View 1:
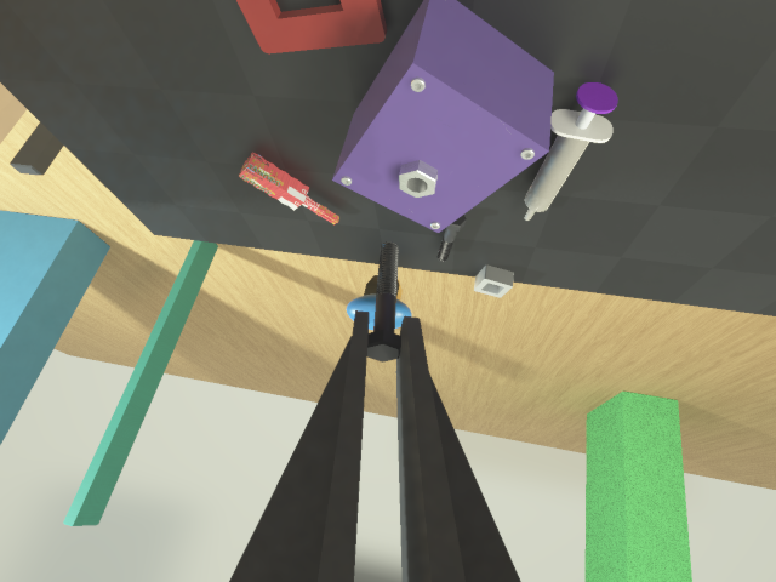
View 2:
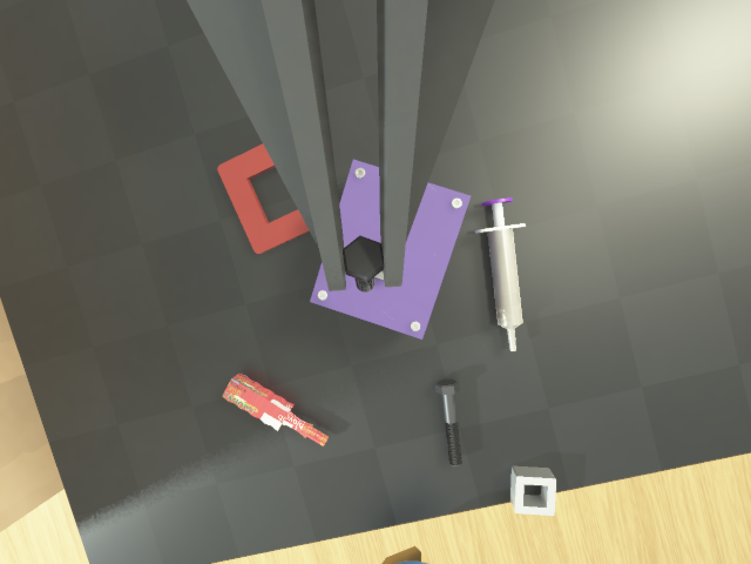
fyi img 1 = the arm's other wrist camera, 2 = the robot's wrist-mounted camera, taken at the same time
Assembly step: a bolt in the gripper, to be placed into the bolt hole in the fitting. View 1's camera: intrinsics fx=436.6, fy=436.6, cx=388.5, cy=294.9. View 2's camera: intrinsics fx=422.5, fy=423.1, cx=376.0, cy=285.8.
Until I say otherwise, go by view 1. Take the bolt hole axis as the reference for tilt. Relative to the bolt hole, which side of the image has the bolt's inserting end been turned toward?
Left

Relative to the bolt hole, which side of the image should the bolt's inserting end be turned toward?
Right

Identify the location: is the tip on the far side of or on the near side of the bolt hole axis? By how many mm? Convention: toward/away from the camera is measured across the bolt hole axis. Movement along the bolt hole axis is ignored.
Far side, 7.5 mm

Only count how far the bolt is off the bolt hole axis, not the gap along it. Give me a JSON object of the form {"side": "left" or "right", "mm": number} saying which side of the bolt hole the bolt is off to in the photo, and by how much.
{"side": "left", "mm": 5.4}

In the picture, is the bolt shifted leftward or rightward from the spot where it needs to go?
It's shifted leftward.

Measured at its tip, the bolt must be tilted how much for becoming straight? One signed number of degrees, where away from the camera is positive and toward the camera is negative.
-13°

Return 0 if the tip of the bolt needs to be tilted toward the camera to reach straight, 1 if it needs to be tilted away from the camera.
0
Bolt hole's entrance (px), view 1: (416, 185)
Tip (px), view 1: (389, 247)
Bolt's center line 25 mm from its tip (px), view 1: (386, 294)
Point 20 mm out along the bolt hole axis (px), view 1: (408, 223)
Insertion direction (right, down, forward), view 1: [0.20, -0.89, 0.42]
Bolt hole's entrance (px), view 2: (382, 262)
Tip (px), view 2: (365, 283)
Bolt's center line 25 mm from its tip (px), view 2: (364, 272)
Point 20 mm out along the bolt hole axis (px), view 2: (378, 264)
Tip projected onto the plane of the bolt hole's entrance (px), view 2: (372, 278)
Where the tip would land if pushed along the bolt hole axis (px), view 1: (402, 193)

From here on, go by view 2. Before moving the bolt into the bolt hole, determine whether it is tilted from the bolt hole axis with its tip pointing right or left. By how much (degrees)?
Left, 6°

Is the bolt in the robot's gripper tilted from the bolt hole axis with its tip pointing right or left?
Left
